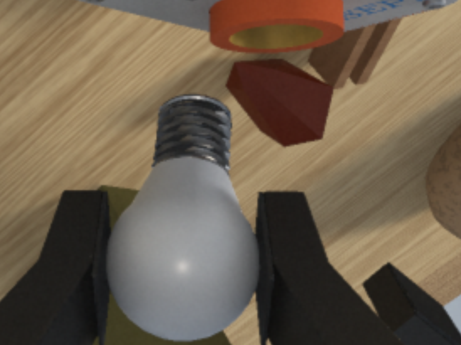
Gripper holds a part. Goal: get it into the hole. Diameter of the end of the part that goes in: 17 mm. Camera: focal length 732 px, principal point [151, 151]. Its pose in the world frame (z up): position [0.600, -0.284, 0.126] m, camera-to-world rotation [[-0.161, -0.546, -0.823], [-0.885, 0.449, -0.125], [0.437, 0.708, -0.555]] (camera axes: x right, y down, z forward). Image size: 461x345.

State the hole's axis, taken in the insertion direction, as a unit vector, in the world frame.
[0.46, -0.44, -0.77]

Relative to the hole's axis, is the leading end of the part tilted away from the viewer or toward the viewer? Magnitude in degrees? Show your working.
If it were straight, the part would be seen about 81° from end-on
It's seen about 54° from end-on
Its back end leans 81 - 54 = 27° toward the viewer, so its leading end points away from the viewer
Answer: Away, 27°

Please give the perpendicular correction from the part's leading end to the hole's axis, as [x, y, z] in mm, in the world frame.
[17.1, -11.6, 16.8]

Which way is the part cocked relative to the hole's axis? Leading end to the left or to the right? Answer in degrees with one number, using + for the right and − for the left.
4

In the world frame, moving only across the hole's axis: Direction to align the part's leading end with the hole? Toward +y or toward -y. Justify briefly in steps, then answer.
Move to the right ≈ 17.3 mm, along [-0.05, -0.88, 0.48]
Move away from the viewer ≈ -20.2 mm, along [-0.89, -0.18, -0.42]
y: 17.3 × -0.88 + -20.2 × -0.18 = -11.6 mm
Answer: -y

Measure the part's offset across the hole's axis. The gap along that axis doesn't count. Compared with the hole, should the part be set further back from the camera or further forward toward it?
Further forward

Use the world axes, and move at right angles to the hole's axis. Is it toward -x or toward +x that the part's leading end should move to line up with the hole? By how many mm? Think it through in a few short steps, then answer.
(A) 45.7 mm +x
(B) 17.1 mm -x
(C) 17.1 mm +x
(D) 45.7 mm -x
Move to the right ≈ 17.3 mm, along [-0.05, -0.88, 0.48]
Move away from the viewer ≈ -20.2 mm, along [-0.89, -0.18, -0.42]
x: 17.3 × -0.05 + -20.2 × -0.89 = 17.1 mm
Answer: C

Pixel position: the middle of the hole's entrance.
[276, 37]

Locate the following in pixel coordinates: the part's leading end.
[195, 114]

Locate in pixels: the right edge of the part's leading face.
[229, 115]

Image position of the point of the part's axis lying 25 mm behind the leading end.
[186, 212]

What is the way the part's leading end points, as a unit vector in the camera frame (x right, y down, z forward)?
[0.10, -0.84, 0.54]

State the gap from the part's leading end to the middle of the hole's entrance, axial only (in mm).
11.7 mm

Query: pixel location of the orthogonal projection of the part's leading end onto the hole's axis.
[278, 95]

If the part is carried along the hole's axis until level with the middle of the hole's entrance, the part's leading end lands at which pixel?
[194, 63]

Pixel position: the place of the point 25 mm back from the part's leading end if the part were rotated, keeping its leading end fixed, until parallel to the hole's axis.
[198, 225]

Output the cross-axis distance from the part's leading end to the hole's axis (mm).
26.6 mm
